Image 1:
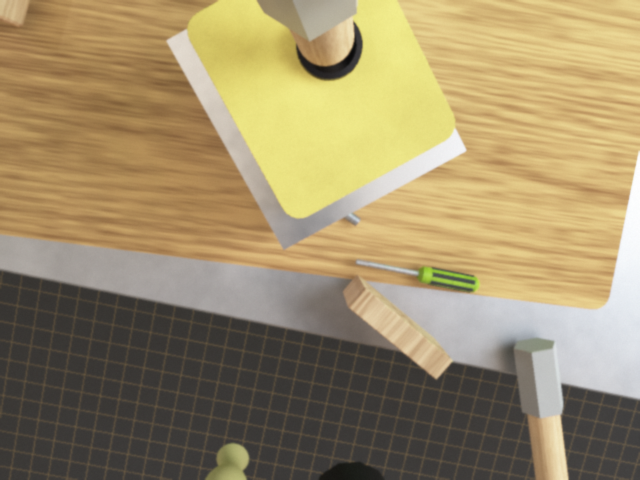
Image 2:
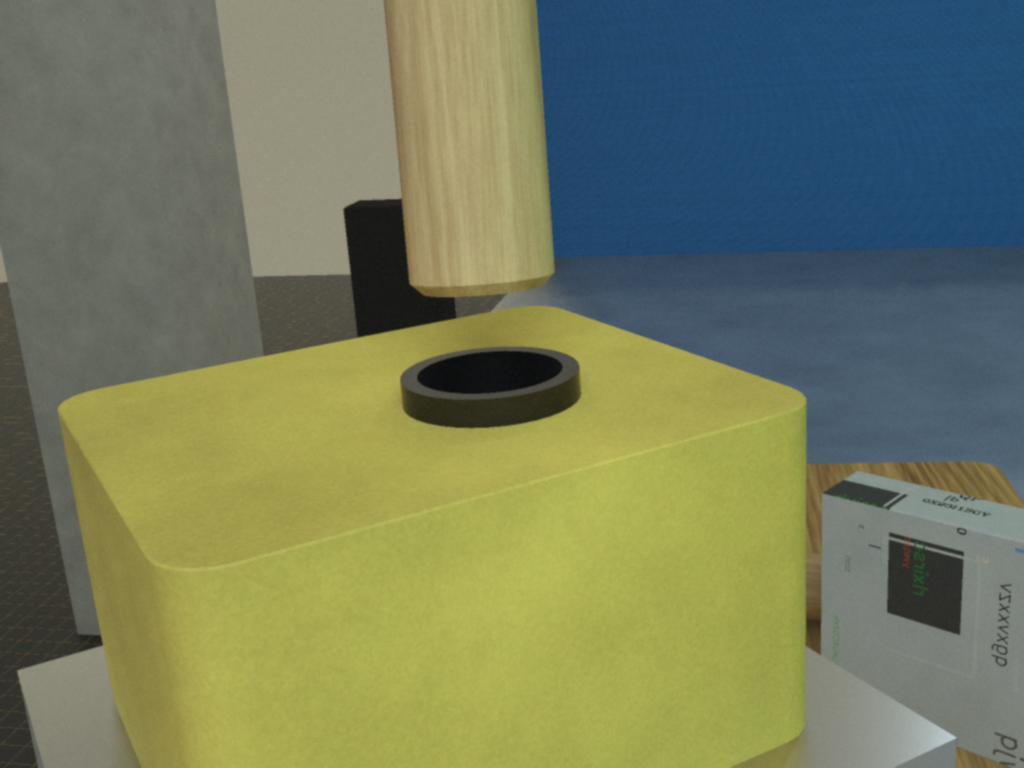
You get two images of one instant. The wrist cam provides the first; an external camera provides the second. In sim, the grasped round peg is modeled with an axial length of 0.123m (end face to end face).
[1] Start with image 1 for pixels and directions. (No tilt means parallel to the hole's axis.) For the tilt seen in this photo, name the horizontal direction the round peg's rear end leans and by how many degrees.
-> Left, 6°
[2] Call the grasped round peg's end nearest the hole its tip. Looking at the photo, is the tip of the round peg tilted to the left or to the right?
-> To the right.
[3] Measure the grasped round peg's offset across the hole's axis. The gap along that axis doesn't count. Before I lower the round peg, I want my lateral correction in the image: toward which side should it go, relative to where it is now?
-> The right.
